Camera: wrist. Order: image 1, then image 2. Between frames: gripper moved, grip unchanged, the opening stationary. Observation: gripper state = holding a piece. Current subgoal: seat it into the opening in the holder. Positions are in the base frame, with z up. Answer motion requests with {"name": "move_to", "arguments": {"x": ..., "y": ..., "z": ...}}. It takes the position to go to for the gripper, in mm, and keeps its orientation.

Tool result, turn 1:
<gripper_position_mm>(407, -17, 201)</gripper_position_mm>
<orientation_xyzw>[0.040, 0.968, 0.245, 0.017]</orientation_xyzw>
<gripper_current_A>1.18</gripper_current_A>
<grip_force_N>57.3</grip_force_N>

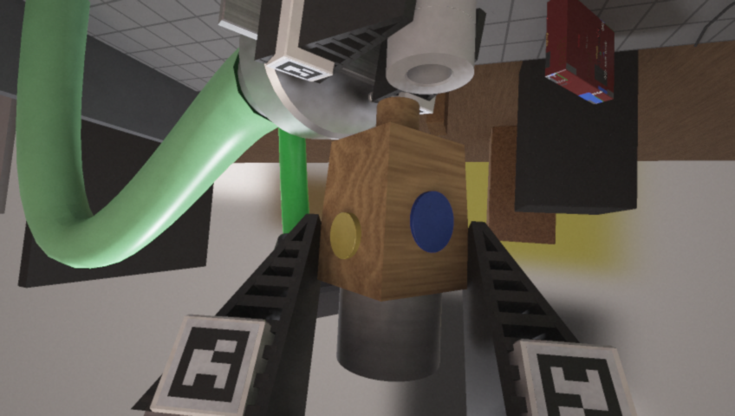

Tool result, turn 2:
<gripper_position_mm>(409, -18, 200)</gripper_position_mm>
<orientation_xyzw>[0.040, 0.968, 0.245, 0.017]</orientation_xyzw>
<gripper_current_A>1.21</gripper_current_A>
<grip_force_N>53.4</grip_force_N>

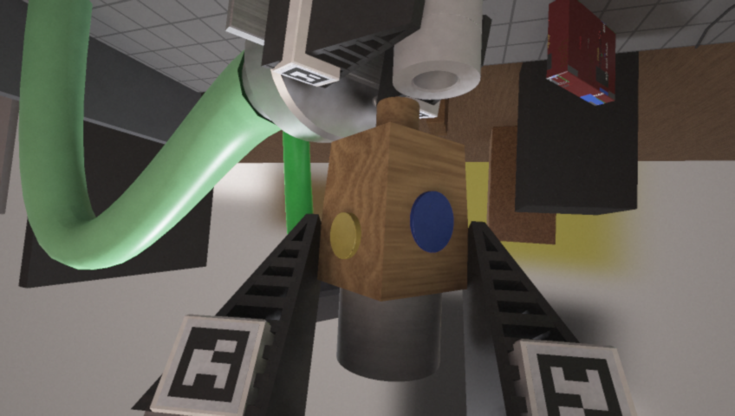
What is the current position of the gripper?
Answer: (409, -18, 200)
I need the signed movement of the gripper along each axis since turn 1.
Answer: (2, -1, -1)
